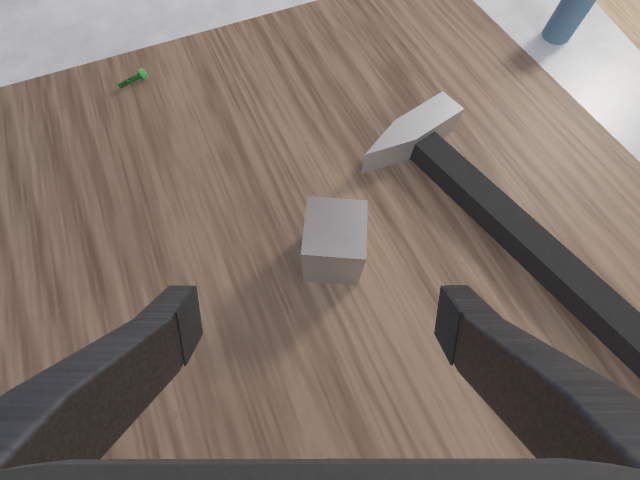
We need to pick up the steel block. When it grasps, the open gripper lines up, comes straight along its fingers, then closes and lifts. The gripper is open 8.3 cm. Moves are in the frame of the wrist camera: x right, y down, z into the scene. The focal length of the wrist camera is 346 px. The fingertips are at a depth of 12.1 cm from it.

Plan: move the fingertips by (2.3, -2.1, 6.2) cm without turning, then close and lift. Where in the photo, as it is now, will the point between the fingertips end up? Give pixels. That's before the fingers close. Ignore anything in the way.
(362, 245)

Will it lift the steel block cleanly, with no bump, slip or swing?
Yes.

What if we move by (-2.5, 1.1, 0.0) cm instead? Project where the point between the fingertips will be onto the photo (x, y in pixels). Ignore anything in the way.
(247, 341)

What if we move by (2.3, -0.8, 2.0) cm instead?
(375, 280)
